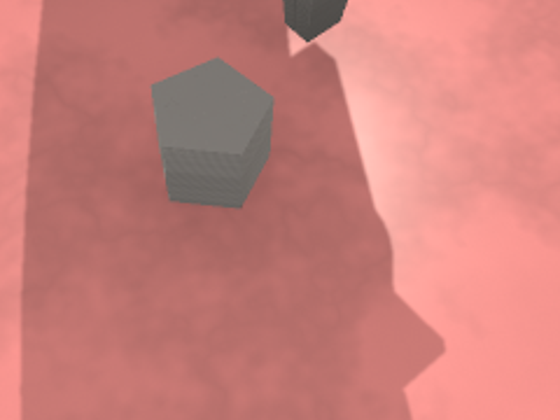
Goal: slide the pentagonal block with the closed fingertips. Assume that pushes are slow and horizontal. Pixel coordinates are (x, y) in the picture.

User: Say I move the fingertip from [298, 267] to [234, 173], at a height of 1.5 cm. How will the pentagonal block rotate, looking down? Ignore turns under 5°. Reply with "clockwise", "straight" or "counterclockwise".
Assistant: straight
